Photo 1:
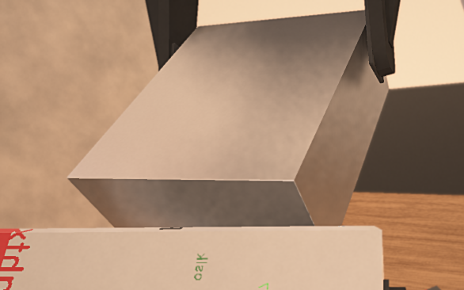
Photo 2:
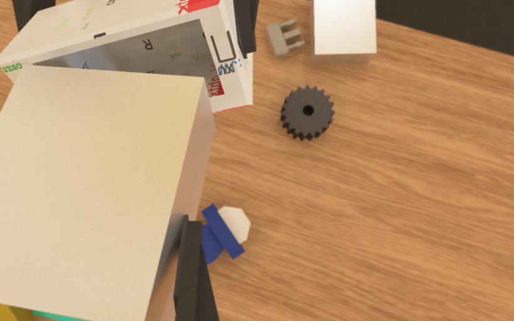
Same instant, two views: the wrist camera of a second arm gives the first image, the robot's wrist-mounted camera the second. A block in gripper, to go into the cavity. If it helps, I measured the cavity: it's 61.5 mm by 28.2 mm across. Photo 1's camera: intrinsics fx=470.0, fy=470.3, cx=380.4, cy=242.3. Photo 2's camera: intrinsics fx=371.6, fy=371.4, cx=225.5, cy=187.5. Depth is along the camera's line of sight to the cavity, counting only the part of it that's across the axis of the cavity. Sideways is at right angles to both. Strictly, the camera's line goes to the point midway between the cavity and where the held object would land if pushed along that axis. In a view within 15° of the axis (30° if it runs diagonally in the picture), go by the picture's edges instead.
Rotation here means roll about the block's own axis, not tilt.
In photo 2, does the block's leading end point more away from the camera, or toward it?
away
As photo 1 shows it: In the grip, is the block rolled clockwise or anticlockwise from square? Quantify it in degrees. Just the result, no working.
clockwise, 7°
